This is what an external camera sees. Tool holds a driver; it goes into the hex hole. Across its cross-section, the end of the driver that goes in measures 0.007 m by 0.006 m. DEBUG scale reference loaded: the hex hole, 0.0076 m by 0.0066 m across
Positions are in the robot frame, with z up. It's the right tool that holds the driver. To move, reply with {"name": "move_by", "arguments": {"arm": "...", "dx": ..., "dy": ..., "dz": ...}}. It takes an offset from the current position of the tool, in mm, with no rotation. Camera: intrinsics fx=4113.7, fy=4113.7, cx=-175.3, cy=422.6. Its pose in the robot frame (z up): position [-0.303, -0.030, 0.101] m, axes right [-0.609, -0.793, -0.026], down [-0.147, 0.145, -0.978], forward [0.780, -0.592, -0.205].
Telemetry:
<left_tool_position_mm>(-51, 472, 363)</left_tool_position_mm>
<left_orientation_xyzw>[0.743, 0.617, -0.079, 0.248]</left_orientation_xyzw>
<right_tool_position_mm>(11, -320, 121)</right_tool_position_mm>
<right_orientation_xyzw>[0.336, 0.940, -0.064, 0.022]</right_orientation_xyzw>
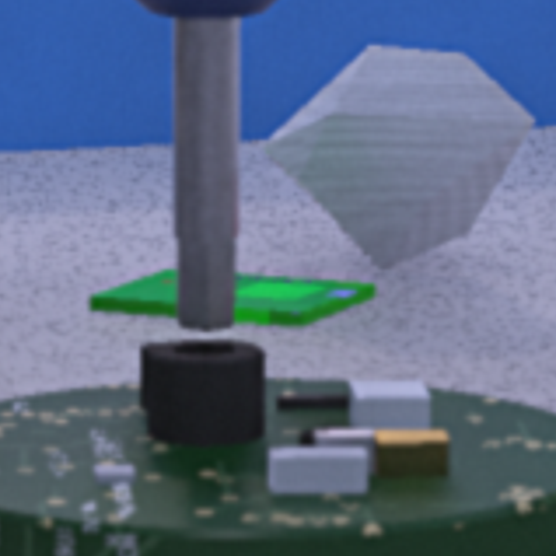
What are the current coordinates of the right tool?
(11, -320, 121)
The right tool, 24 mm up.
{"name": "move_by", "arguments": {"arm": "right", "dx": 0, "dy": 0, "dz": 24}}
